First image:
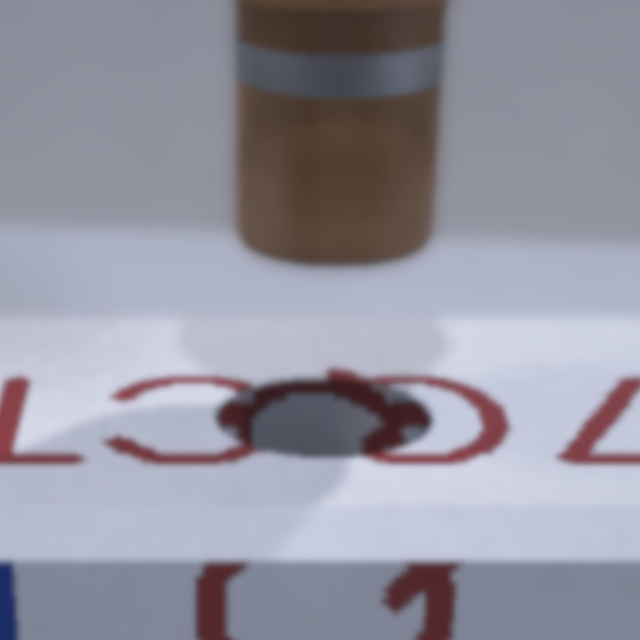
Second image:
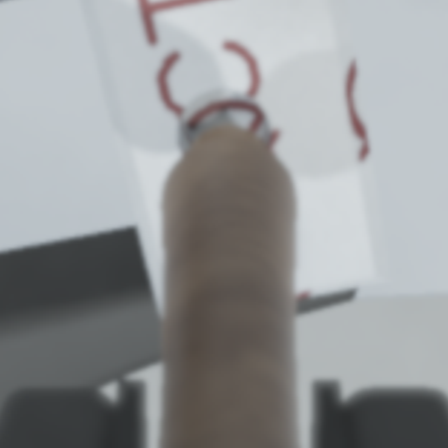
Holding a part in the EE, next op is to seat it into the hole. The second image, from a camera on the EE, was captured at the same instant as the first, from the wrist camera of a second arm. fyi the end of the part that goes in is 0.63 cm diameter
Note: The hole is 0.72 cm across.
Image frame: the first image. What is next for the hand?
It's lined up and straight, so guide it straight in.
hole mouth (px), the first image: (324, 414)
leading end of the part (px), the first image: (334, 239)
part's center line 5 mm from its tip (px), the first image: (339, 73)
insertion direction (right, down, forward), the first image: [0.00, 0.84, 0.55]
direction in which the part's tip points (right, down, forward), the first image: [0.00, 0.84, 0.55]
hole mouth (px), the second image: (224, 136)
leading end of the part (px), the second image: (229, 164)
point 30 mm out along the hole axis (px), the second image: (223, 307)
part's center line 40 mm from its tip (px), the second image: (229, 436)
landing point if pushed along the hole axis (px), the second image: (229, 137)
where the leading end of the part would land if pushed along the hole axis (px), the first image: (329, 410)
